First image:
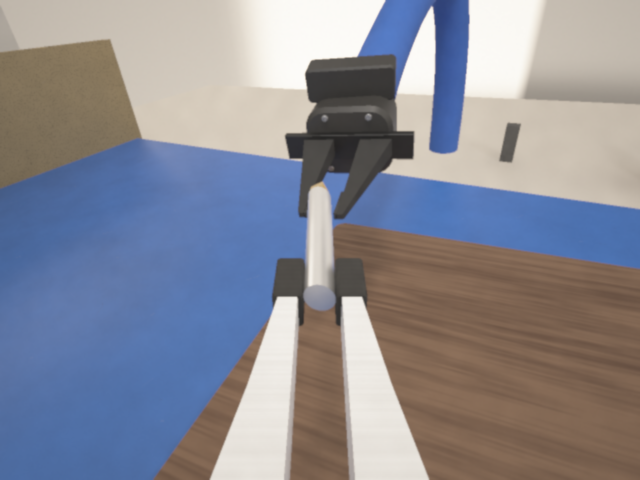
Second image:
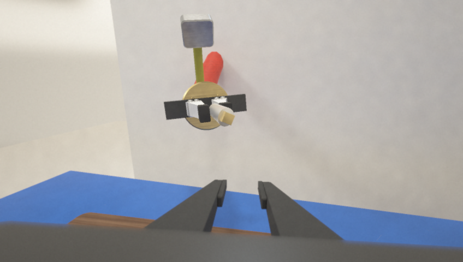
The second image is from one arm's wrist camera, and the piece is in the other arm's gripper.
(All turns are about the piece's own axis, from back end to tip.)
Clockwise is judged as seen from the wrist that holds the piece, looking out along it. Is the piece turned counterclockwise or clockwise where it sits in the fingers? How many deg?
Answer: 28.4 degrees counterclockwise
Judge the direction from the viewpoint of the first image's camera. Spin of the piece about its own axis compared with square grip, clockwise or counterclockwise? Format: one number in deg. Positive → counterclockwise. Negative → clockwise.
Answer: 28.4
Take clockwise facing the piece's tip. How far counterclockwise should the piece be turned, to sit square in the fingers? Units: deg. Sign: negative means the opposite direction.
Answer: 28.4
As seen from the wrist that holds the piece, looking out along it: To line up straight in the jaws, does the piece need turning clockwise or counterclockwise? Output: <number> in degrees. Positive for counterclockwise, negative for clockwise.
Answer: -28.4
